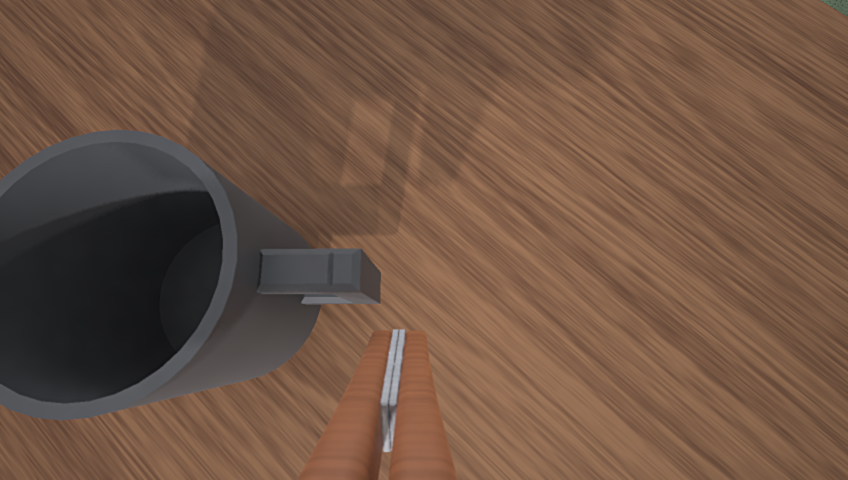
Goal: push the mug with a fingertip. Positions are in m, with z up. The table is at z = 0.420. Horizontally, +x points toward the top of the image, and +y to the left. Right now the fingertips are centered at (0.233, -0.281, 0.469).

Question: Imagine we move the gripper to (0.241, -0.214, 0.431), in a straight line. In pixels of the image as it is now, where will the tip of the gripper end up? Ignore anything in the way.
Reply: (238, 327)

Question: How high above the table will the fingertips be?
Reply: 0.011 m

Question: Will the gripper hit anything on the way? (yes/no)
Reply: yes

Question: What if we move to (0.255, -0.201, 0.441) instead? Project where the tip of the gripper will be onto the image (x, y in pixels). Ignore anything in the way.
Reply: (196, 286)

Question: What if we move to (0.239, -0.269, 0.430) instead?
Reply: (375, 331)

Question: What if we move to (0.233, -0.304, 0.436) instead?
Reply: (466, 346)

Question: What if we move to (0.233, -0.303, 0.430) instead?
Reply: (462, 346)

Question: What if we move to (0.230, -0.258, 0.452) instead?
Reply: (335, 358)

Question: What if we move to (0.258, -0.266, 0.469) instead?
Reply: (351, 265)

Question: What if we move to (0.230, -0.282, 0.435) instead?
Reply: (408, 355)
